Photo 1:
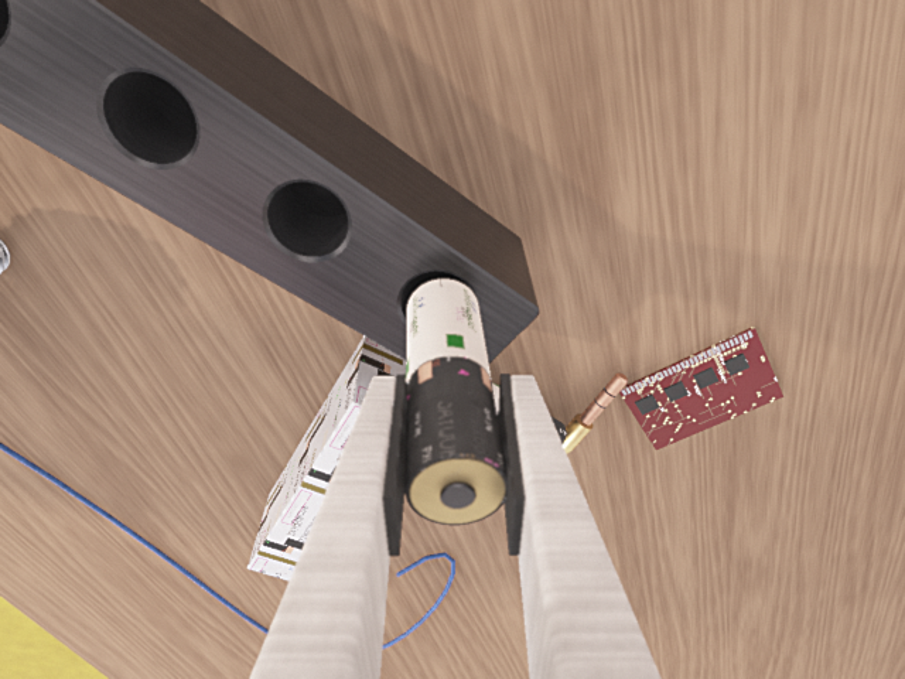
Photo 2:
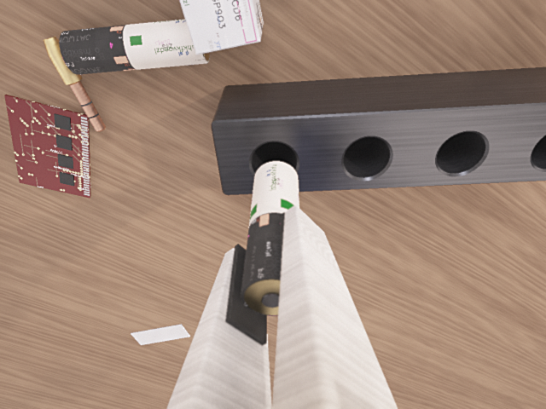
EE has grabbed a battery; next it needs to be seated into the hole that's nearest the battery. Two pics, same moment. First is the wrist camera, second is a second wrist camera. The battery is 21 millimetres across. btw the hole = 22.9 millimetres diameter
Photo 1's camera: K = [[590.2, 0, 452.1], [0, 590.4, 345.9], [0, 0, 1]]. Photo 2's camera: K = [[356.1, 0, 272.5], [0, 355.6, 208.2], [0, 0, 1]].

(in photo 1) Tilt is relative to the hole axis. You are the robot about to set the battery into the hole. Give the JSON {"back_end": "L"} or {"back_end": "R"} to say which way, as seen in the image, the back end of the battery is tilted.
{"back_end": "R"}
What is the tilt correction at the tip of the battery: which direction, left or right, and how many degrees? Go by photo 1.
Right, 2°
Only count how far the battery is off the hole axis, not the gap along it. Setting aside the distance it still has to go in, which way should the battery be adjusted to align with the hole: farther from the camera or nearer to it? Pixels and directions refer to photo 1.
Farther
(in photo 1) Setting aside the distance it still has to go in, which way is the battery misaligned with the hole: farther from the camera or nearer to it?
Nearer
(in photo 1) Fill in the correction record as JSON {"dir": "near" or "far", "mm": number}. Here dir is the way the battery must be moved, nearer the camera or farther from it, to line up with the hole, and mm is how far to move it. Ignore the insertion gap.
{"dir": "far", "mm": 3.7}
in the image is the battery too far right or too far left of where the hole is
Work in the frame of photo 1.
too far right
